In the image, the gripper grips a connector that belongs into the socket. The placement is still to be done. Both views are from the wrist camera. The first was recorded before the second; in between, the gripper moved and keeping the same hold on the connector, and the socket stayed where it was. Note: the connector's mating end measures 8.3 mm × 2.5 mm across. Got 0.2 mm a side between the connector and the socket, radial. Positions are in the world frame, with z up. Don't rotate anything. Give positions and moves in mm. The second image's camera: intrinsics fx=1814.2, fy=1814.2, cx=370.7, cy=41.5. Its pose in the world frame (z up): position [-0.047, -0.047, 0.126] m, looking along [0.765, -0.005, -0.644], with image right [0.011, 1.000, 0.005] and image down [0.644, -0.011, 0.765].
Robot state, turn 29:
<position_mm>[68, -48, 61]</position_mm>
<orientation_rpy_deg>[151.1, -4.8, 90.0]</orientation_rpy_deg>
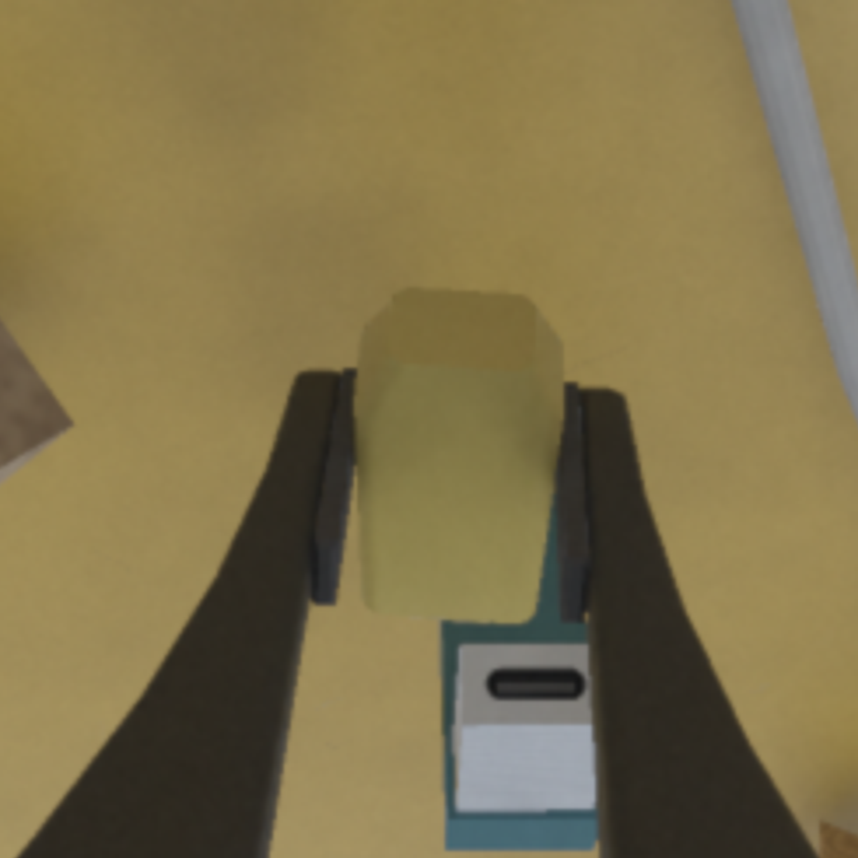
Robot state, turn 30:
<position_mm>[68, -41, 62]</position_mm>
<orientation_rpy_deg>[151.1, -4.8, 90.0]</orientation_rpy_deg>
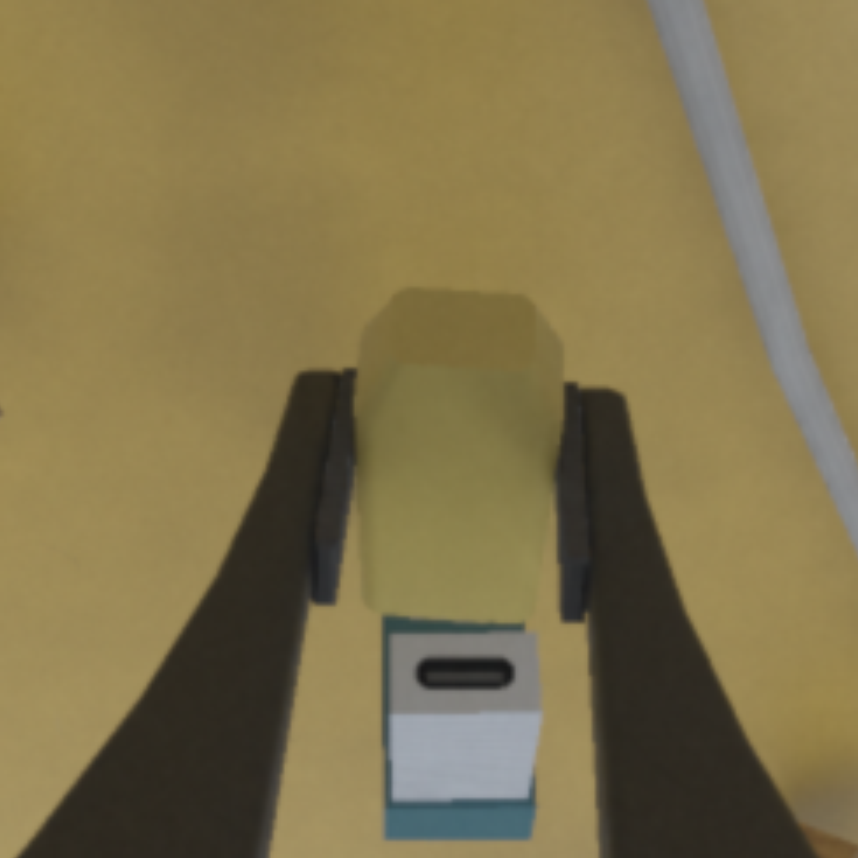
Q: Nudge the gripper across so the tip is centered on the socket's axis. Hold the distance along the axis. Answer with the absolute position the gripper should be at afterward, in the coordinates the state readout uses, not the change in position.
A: [68, -39, 63]
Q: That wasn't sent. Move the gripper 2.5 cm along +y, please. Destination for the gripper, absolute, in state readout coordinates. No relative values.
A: [68, -16, 62]
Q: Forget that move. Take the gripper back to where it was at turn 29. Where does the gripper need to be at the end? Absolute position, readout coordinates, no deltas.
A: [68, -48, 61]
